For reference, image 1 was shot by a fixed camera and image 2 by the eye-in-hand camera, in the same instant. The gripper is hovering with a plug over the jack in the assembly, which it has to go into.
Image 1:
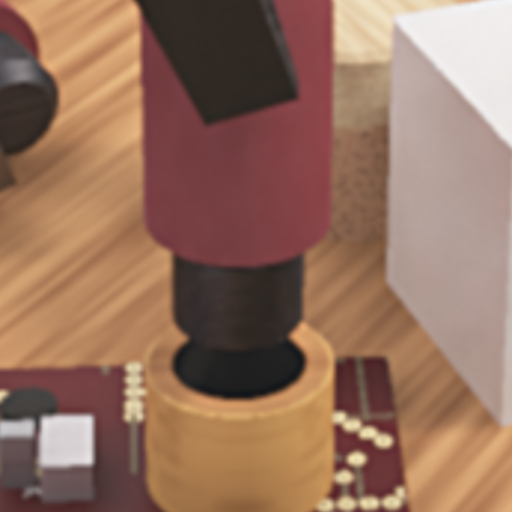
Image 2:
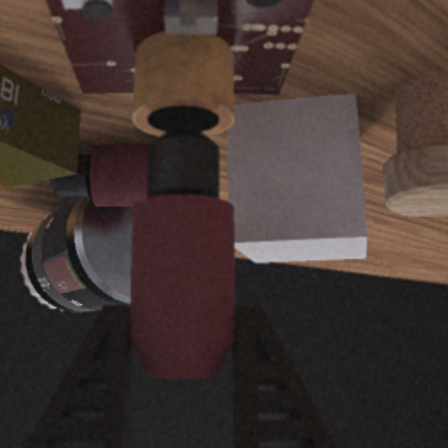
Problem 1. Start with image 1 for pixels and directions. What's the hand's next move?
It's lined up and straight, so push it straight in.
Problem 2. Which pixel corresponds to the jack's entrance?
(239, 363)
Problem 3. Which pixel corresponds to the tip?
(238, 329)
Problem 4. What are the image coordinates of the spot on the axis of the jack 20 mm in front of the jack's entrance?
(237, 202)
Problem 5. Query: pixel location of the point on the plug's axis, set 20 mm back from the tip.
(237, 167)
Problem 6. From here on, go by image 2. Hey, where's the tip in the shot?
(184, 139)
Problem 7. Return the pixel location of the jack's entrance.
(183, 120)
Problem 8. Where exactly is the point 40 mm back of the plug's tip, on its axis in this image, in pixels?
(182, 346)
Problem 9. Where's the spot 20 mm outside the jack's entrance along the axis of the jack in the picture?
(182, 217)
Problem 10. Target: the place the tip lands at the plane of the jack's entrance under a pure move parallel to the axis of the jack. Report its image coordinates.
(184, 120)
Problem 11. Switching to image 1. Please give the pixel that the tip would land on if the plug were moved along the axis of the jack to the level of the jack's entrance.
(238, 362)
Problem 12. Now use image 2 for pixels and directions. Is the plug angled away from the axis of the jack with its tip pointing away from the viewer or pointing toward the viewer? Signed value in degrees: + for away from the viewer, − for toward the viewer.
-1
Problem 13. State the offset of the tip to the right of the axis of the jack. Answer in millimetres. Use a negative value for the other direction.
+0.2
